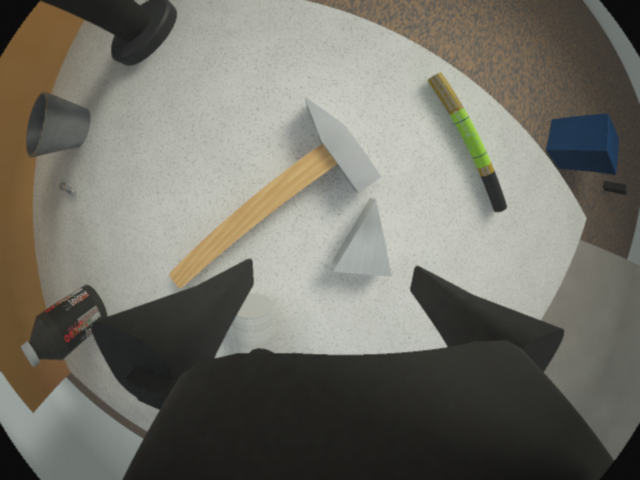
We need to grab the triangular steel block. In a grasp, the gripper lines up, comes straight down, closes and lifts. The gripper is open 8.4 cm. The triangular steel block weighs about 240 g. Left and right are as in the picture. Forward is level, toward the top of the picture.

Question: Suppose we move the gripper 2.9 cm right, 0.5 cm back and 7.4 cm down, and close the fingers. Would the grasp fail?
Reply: No

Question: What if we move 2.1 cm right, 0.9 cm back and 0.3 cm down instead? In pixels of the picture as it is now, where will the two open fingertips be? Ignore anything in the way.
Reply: [294, 285] and [439, 287]

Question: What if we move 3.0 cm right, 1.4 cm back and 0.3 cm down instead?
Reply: [311, 293] and [449, 293]

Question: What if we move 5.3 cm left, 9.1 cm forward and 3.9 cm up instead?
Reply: [110, 93] and [306, 52]

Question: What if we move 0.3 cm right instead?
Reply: [259, 272] and [417, 277]

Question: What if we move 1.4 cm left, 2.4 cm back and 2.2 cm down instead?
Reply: [245, 291] and [374, 298]

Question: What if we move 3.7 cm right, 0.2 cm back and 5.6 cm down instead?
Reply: [323, 244] and [427, 249]

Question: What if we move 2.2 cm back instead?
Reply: [258, 308] and [406, 313]
